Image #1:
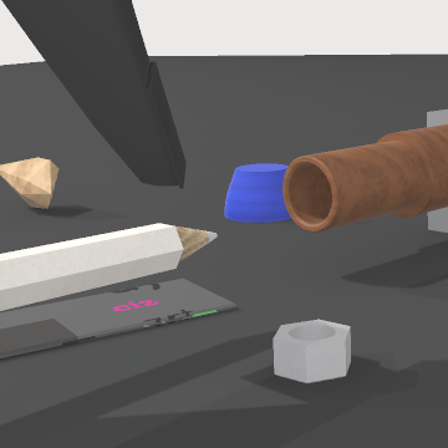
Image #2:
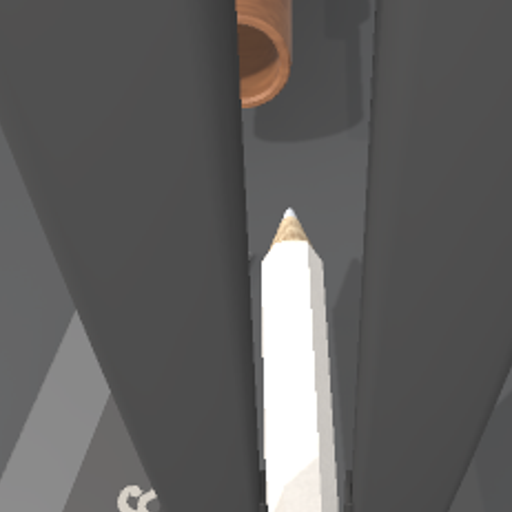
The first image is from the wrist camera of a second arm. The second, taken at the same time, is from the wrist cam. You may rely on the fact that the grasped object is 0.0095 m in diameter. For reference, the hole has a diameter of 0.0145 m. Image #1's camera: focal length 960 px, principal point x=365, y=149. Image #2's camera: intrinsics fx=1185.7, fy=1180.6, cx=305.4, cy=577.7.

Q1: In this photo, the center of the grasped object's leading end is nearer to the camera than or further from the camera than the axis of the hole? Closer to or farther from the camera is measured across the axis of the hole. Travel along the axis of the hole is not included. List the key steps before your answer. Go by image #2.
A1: Image #2: leading end at x=289, y=210, hole at x=238, y=64
Image #1: leading end at x=215, y=235, hole at x=308, y=194
Let g be the gap along the axis, d the offset away from image #2's camera, and s the offset to the right in image #2
s ≈ 9.2 mm
In image #2 it looks 20.8 mm out along the axis: 0.57 g + 0.82 d - 0.03 s = 20.8
In image #1 it looks 4.2 mm across the axis (down is positive): 0.95 d + 0.31 s = 4.2
Solving: g = 34.9 mm, d = 1.4 mm
So: Further
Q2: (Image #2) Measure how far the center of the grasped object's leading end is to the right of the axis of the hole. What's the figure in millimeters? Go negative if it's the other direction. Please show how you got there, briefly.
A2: Leading end at x=289, y=210, hole at x=238, y=64
Gap along the axis ≈ 35.3 mm
Pushed straight in, it lands at x=291, y=74
Its miss has a component of 52.8 px to the right
Scale that way ≈ 5.73 px/mm
Offset = 52.8 / 5.73 = 9.2 mm
So: 9.2
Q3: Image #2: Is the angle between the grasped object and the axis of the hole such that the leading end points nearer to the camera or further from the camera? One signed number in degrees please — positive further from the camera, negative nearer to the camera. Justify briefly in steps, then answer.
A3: If it were straight, the grasped object would be seen about 41° from end-on
It's seen about 39° from end-on
Its rear end leans 41 - 39 = 2° nearer to the camera, so its leading end points further from the camera
So: 2
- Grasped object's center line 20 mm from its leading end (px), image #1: x=133, y=253
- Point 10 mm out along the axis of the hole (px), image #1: x=276, y=201
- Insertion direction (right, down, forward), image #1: [0.67, -0.12, 0.74]
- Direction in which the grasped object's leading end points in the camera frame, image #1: [0.64, -0.10, 0.76]
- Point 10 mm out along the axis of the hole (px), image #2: x=236, y=100
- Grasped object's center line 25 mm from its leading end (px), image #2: x=294, y=322
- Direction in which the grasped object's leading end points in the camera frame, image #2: [-0.04, -0.83, 0.55]
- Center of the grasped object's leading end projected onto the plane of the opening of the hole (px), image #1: x=336, y=207
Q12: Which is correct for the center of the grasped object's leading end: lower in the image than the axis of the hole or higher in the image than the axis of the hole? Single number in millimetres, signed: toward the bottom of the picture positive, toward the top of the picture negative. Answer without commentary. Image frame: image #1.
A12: 4.3
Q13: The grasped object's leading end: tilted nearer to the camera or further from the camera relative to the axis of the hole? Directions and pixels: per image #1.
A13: Further
